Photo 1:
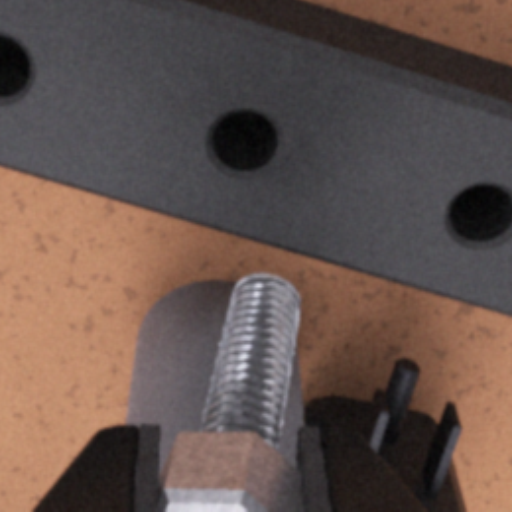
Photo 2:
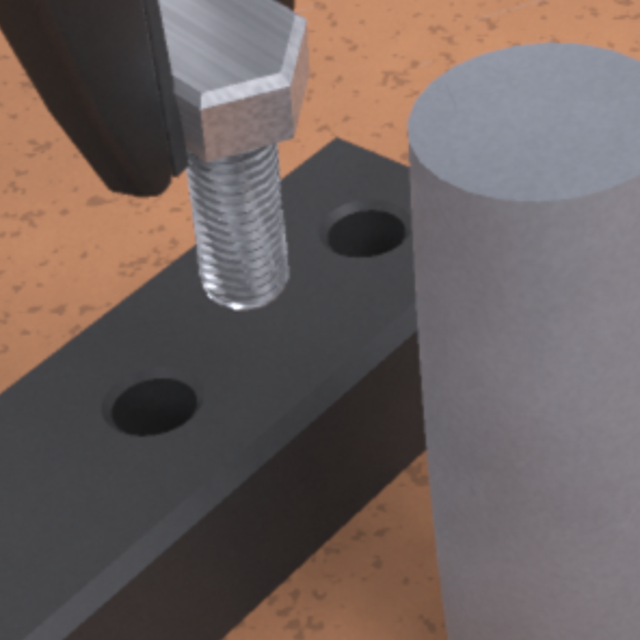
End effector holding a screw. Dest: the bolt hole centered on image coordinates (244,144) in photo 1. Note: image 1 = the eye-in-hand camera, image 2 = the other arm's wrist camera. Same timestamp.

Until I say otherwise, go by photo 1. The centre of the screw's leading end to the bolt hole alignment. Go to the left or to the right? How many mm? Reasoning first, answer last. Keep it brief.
Tip at (267, 297), bolt hole at (244, 144)
Gap along the axis ≈ 19.5 mm
Pushed straight in, it lands at (263, 225)
Its miss has a component of 16.6 px to the right
Scale that way ≈ 6.35 px/mm
Offset = 16.6 / 6.35 = 2.6 mm
So: Left, 2.6 mm

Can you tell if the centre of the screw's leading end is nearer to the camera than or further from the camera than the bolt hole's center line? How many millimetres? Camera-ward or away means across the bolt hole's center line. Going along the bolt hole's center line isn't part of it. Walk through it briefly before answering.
Photo 1: tip at (267, 297), bolt hole at (244, 144)
Photo 2: tip at (244, 277), bolt hole at (152, 400)
Let g be the gap along the axis, d the offset away from photo 1's camera, and s the offset to the right in photo 1
s ≈ 2.6 mm
In photo 1 it looks 21.6 mm out along the axis: 0.44 g + 0.9 d - 0.02 s = 21.6
In photo 2 it looks 10.9 mm out along the axis: 0.76 g - 0.37 d + 0.54 s = 10.9
Solving: g = 19.6 mm, d = 14.5 mm
So: Further, 14.5 mm

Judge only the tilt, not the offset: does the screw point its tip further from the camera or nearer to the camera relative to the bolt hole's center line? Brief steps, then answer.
Tip at (267, 297)
30 mm back along its center line: (230, 482)
If it were straight, that would be at (274, 452)
The difference has a component of 35.7 px further from the camera
At about 6.87 px/mm, that's 35.7 / 6.87 = 5.2 mm
Its tail end leans asin(5.2 / 30) = 10° that way, so its tip points nearer to the camera
So: Nearer
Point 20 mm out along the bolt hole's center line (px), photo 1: (245, 209)
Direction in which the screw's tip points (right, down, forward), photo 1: [0.19, -0.50, 0.84]
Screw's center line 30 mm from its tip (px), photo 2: (224, 89)
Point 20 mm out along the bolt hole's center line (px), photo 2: (117, 271)
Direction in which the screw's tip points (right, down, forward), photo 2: [-0.07, 0.53, 0.85]
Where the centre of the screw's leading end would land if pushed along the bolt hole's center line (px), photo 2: (271, 404)

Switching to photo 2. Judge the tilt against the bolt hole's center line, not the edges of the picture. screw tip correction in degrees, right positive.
3
